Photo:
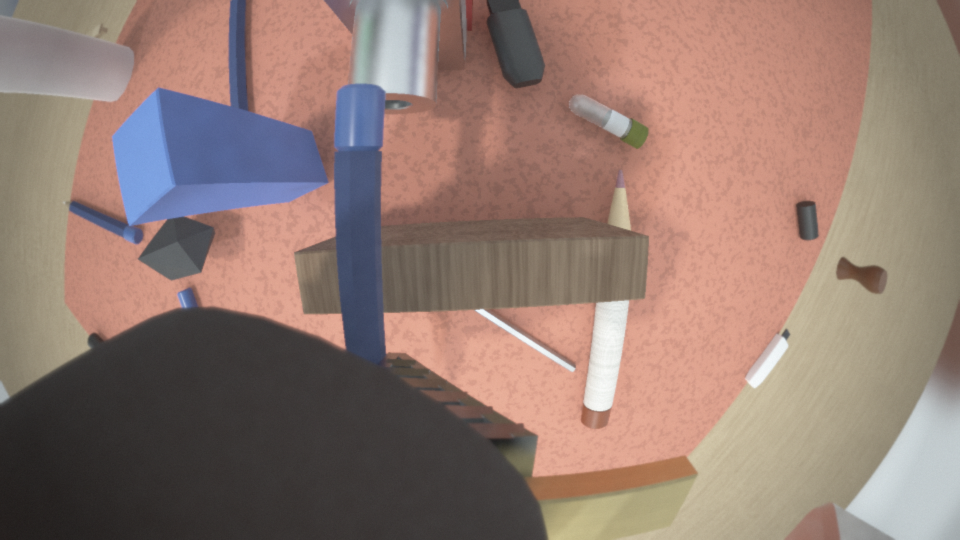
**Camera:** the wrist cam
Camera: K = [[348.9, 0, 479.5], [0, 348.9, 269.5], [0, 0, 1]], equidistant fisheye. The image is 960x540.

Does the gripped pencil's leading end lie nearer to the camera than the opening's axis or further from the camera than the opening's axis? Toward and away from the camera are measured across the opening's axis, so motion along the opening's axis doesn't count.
nearer
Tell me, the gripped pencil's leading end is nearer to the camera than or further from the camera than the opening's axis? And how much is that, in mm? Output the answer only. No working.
nearer, 22.4 mm
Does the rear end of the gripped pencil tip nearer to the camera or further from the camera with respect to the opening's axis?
further
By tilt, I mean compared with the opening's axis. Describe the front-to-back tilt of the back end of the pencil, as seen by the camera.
Leaning away from the camera
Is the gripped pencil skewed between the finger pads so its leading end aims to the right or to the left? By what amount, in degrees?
right, 2.2 degrees
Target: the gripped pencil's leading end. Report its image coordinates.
(361, 87)
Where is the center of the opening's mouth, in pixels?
(391, 105)
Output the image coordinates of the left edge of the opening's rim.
(371, 104)
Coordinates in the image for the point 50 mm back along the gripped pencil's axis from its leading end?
(362, 305)
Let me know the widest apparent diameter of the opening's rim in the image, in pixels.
39 px
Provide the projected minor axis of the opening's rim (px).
9 px
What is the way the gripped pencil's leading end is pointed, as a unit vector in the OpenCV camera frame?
[0.06, -0.95, -0.32]
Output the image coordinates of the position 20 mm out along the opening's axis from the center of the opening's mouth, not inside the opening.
(389, 175)
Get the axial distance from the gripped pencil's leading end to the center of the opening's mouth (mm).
1.5 mm
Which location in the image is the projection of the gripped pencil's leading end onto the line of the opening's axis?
(391, 110)
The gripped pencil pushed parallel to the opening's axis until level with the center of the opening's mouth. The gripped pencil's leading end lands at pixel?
(362, 80)
